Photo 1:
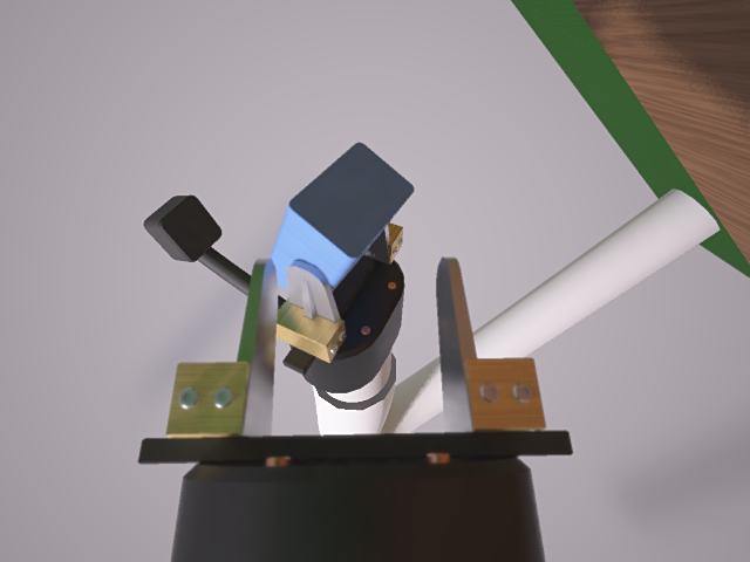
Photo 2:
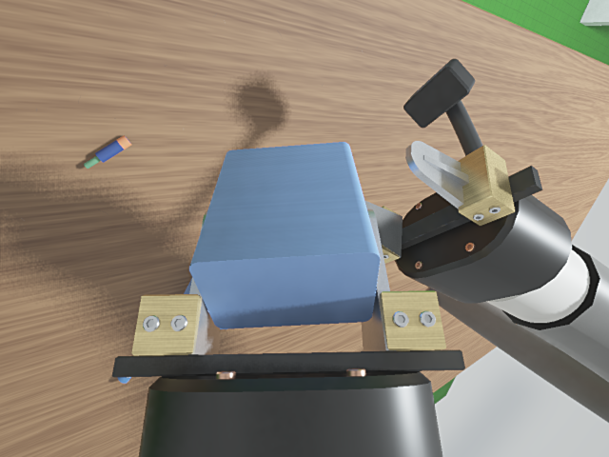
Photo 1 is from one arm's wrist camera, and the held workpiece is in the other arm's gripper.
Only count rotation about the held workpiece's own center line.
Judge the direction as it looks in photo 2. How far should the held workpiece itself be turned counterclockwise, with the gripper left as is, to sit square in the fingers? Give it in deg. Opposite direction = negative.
-5.0
